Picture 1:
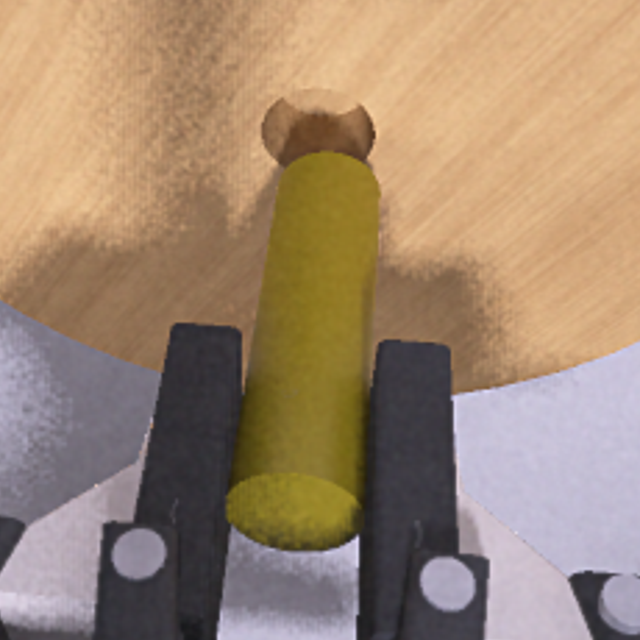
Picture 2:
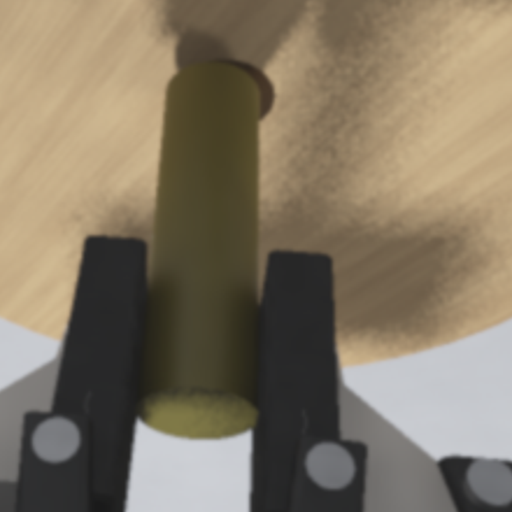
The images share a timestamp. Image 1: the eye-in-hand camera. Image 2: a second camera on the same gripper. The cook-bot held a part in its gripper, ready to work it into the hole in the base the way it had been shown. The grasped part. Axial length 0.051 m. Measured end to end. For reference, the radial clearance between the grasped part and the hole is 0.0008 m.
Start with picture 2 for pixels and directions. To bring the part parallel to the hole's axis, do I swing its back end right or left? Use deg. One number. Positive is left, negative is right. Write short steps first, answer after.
Tip at (212, 95)
50 mm back along its center line: (197, 409)
If it were straight, that would be at (190, 400)
The difference has a component of 6.8 px right
At about 8.78 px/mm, that's 6.8 / 8.78 = 0.8 mm
Its back end leans asin(0.8 / 50) = 1° that way, so its tip points left
Final answer: 1
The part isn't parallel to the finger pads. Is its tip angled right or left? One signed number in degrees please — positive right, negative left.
-1
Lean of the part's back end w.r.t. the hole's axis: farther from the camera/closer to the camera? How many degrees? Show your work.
If it were straight, the part would be seen about 44° from end-on
It's seen about 46° from end-on
Its back end leans 46 - 44 = 2° farther from the camera, so its tip points closer to the camera
Final answer: 2 degrees farther
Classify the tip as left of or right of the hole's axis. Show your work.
Tip at (212, 95), hole at (225, 96)
Gap along the axis ≈ 5.8 mm
Pushed straight in, it lands at (214, 70)
Its miss has a component of 13.4 px left
Scale that way ≈ 6.39 px/mm
Offset = 13.4 / 6.39 = 2.1 mm
Final answer: left
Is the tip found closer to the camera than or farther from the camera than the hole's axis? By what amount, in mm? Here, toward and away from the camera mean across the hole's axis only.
5.4 mm closer
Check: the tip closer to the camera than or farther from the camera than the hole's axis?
closer
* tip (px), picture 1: (328, 193)
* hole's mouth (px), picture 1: (317, 134)
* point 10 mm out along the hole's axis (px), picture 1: (313, 182)
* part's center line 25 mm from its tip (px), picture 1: (314, 326)
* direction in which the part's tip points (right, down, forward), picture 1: [0.12, -0.67, 0.73]
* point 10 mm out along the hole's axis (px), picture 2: (223, 141)
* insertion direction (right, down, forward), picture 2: [0.09, -0.74, 0.67]
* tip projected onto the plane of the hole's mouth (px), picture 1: (331, 165)
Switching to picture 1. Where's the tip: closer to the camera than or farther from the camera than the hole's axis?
farther
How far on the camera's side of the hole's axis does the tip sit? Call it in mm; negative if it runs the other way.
-5.4
